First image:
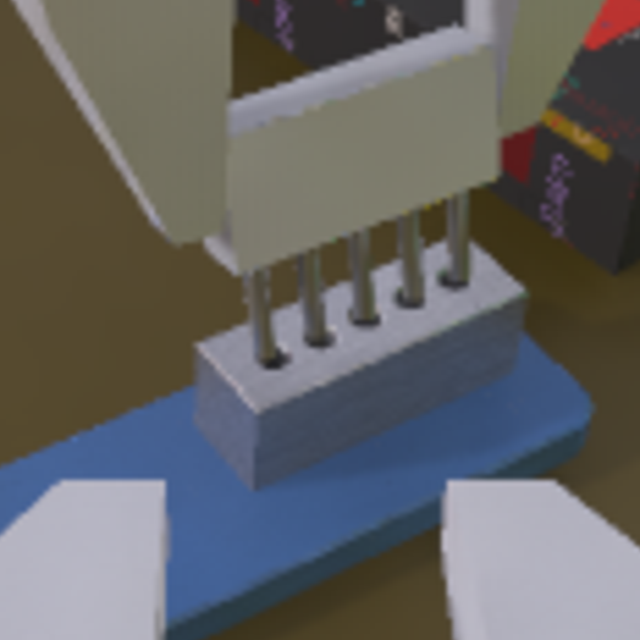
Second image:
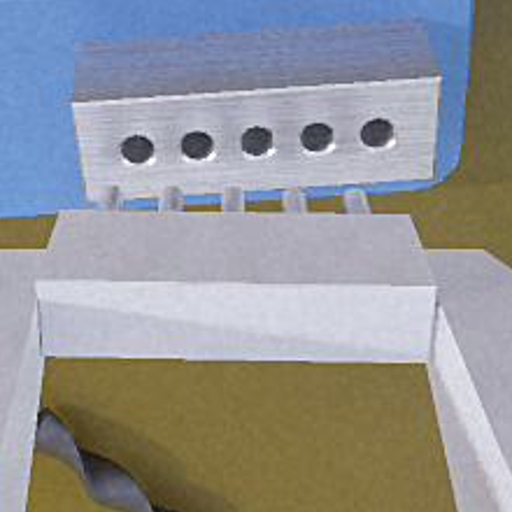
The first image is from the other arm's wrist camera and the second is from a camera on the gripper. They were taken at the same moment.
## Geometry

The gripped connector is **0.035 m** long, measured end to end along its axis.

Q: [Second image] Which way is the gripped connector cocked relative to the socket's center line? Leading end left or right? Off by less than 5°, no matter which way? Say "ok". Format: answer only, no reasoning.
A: ok
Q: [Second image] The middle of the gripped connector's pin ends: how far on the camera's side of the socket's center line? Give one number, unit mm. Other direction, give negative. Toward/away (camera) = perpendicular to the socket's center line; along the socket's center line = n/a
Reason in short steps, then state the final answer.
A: The second image: leading end at (232,197), socket at (257,143)
The first image: leading end at (365,314), socket at (365,316)
Let g be the gap along the axis, d the offset away from the second image's camera, and s the offset to the right in the second image
s ≈ -3.9 mm
In the second image it looks 6.7 mm out along the axis: 0.55 g + 0.83 d + 0.02 s = 6.7
In the first image it looks 0.2 mm out along the axis: 0.74 g - 0.5 d + 0.44 s = 0.2
Solving: g = 5.6 mm, d = 4.5 mm
Answer: -4.5
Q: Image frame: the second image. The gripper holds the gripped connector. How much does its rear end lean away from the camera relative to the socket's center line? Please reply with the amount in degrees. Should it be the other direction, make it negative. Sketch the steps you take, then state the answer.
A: If it were straight, the gripped connector would be seen about 36° from end-on
It's seen about 22° from end-on
Its rear end leans 36 - 22 = 14° toward the camera, so its leading end points away from the camera
Answer: -14
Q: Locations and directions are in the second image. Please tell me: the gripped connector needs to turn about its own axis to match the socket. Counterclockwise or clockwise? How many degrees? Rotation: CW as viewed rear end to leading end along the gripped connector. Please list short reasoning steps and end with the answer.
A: Across its leading end, its midline runs from (100,195) to (365,199)
Matched to the socket, that would run from (101,204) to (366,190)
So it's rolled about 4° clockwise
Answer: Counterclockwise, 4°
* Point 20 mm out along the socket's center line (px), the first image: (377,207)
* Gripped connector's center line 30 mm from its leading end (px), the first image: (345,117)
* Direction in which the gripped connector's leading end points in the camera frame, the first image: [0.13, 0.80, 0.59]
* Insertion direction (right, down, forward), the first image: [-0.02, 0.67, 0.74]
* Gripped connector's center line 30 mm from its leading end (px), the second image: (234,300)
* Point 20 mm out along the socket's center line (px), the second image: (267,236)
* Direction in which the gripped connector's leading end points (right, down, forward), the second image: [0.03, -0.42, 0.91]
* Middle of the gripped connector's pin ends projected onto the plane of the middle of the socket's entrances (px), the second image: (231,173)
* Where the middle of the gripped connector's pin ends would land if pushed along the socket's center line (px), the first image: (362,343)
